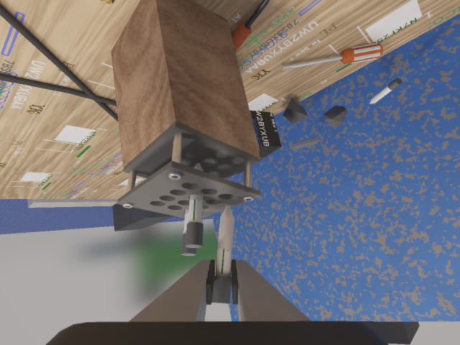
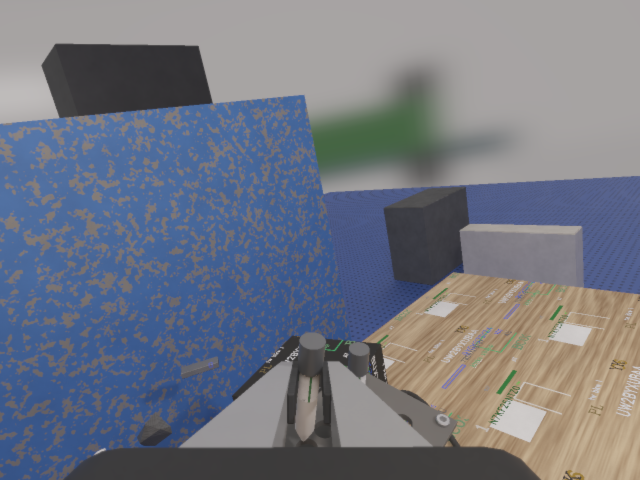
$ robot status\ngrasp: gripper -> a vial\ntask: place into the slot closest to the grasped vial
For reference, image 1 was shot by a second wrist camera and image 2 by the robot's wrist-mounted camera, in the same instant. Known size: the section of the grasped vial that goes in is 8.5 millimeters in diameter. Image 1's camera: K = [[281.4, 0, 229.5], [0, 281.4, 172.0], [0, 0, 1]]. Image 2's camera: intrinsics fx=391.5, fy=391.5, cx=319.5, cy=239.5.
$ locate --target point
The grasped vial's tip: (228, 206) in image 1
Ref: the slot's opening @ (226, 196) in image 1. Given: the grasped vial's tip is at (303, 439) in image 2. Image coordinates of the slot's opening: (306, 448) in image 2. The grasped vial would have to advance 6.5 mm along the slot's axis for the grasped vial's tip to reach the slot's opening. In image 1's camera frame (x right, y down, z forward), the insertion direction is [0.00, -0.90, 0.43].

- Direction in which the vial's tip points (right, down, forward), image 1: [0.07, -0.89, 0.44]

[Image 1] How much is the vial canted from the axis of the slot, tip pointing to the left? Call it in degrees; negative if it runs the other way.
-4
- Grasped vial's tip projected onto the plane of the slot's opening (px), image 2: (303, 449)
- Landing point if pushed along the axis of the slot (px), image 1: (228, 196)
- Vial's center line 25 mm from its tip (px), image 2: (307, 397)
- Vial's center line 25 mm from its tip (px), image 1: (225, 246)

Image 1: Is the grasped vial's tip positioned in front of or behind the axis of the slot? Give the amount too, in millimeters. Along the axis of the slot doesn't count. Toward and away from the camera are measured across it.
In front, 0.5 mm
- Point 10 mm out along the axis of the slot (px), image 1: (226, 211)
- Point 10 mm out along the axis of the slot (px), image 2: (306, 432)
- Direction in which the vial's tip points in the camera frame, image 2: [-0.08, 0.90, 0.42]
